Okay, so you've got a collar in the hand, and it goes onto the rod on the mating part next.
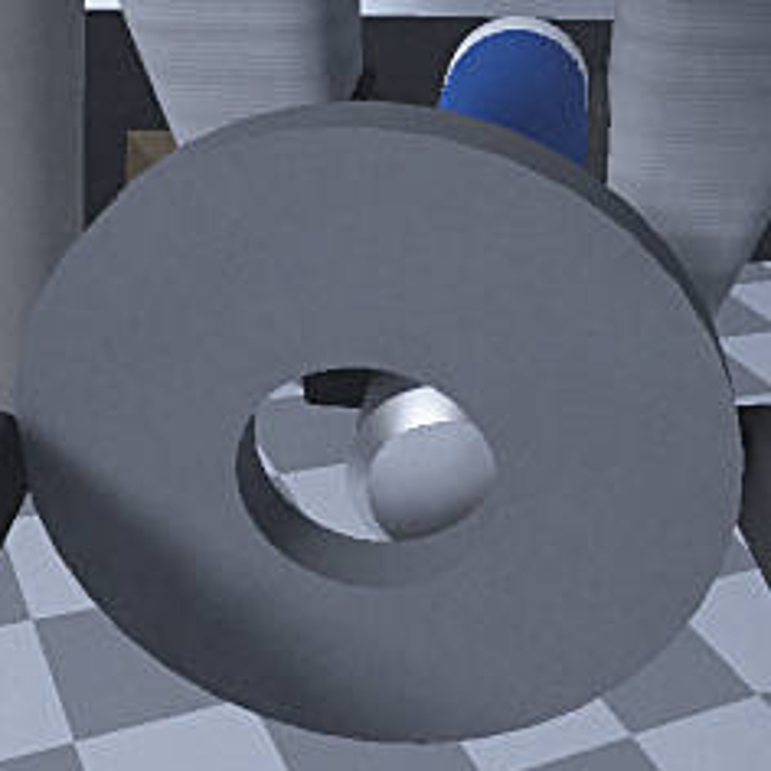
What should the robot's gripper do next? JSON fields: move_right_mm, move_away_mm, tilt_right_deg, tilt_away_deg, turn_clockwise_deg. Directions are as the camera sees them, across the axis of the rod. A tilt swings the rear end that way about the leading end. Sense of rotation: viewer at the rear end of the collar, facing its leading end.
{"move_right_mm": 6.5, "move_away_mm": 4.1, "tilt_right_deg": 0, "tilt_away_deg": 0, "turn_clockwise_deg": 0}
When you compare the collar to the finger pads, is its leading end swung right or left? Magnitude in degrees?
Right, 9°
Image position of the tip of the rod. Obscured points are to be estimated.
(452, 495)
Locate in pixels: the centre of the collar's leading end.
(377, 440)
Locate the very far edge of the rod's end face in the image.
(436, 562)
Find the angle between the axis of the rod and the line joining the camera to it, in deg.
35°
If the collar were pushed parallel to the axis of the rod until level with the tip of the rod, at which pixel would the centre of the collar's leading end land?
(378, 434)
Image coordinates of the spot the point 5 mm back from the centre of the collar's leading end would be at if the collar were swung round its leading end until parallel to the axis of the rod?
(366, 478)
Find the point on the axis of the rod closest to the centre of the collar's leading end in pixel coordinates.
(451, 502)
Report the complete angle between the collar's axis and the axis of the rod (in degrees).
0°
